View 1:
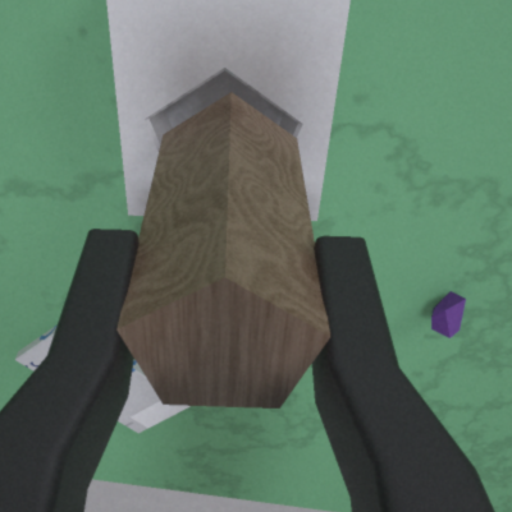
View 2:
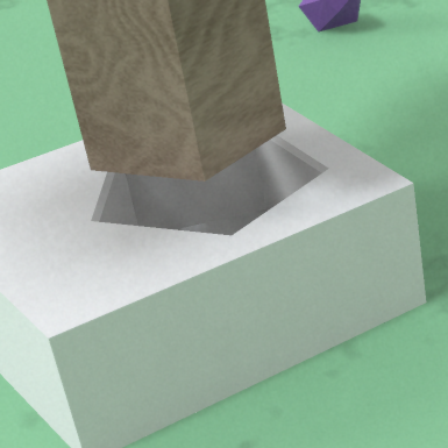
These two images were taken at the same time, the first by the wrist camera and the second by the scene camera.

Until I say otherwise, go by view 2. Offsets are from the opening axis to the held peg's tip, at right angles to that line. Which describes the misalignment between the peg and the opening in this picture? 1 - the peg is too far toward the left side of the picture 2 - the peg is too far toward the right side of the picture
1
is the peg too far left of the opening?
yes
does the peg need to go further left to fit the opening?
no
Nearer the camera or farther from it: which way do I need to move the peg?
Nearer the camera.
